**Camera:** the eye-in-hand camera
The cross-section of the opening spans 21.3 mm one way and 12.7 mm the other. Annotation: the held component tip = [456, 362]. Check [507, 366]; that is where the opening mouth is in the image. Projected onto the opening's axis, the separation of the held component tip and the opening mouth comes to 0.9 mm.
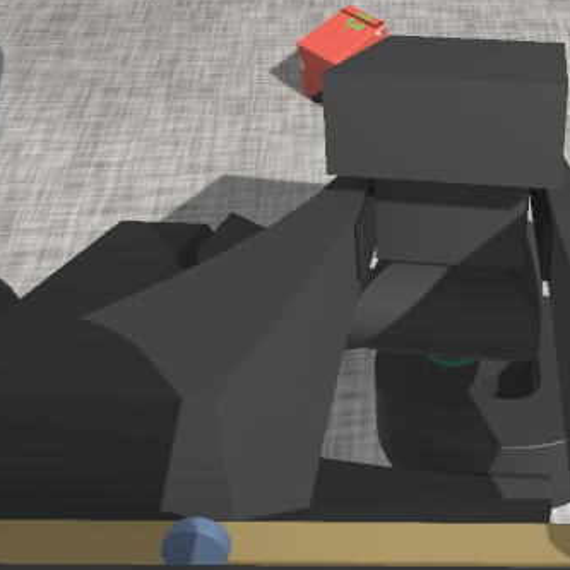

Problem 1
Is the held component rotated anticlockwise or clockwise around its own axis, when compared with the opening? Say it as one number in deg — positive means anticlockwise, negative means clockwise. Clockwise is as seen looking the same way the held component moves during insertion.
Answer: -6
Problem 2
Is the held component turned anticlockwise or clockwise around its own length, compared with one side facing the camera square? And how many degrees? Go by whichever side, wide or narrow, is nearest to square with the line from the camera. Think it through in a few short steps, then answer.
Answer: Across its tip, its midline runs from [431, 360] to [482, 364]
Square to the camera, that would run from [430, 362] to [482, 362]
So it's rolled about 7° clockwise
=> clockwise, 7 degrees
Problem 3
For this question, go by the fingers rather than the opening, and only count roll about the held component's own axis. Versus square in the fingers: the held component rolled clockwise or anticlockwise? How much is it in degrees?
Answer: clockwise, 6 degrees
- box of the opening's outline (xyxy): [479, 339, 537, 396]
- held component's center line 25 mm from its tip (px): [458, 261]
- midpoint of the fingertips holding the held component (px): [460, 171]
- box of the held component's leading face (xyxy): [427, 337, 484, 390]
